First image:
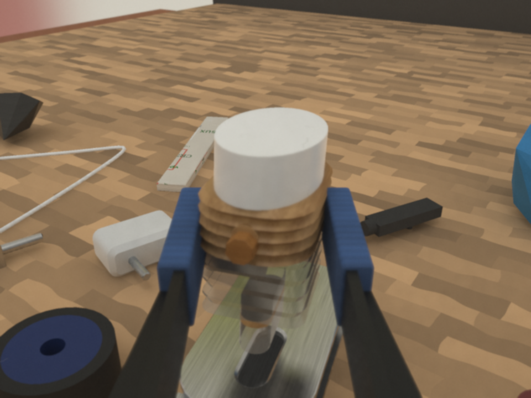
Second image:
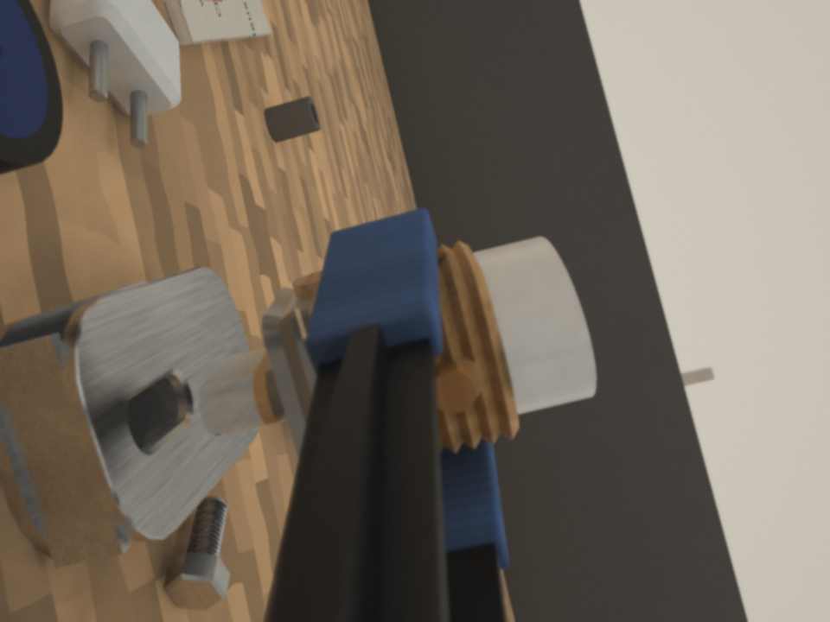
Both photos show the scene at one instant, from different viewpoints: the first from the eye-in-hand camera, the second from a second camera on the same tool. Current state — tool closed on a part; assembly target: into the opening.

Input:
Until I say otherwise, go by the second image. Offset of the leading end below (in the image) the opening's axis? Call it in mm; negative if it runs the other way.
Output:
0.0
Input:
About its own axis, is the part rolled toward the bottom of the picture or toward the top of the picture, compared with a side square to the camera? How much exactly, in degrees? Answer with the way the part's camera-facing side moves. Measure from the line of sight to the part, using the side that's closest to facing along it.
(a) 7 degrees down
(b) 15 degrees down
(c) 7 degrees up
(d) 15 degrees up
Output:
b
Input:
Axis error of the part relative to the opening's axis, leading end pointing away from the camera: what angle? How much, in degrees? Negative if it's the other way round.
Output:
-6
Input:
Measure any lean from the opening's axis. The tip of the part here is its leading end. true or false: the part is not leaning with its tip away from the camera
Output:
true
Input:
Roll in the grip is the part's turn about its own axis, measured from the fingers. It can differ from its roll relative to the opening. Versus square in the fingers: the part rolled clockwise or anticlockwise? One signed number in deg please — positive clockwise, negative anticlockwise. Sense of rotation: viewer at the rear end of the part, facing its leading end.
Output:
14
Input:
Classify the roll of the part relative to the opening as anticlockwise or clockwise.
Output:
anticlockwise
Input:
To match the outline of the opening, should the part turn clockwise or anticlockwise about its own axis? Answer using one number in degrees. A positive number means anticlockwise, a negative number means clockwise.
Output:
-5
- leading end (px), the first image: [261, 328]
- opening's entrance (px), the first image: [261, 354]
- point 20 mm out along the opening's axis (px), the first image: [261, 310]
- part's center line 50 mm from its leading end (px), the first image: [269, 194]
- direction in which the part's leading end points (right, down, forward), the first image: [-0.05, 0.92, 0.40]
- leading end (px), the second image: [217, 395]
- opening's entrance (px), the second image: [163, 409]
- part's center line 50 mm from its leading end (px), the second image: [458, 338]
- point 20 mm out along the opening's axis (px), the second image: [255, 386]
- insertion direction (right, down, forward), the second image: [-0.96, 0.24, 0.13]
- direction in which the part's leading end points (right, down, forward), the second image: [-0.97, 0.23, 0.03]
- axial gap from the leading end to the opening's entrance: 11.9 mm
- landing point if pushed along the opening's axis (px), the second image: [163, 408]
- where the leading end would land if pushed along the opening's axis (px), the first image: [261, 354]
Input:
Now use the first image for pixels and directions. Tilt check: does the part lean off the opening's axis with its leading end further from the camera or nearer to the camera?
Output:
nearer
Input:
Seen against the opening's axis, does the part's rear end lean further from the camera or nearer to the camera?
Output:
further
